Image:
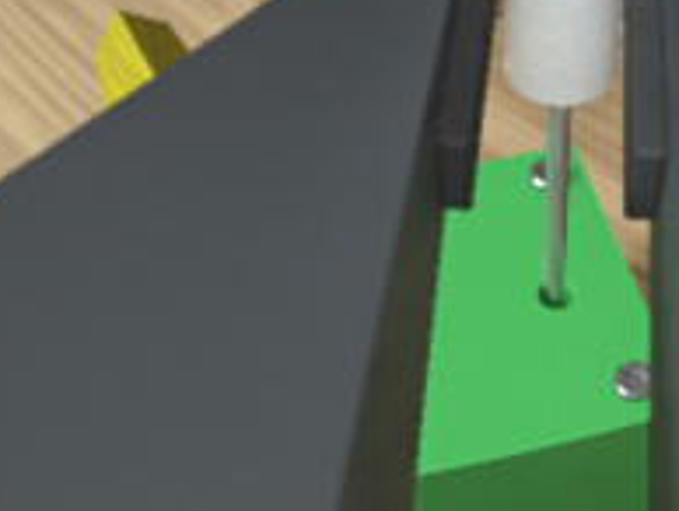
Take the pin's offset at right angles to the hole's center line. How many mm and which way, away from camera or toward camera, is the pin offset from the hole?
9 mm toward the camera.
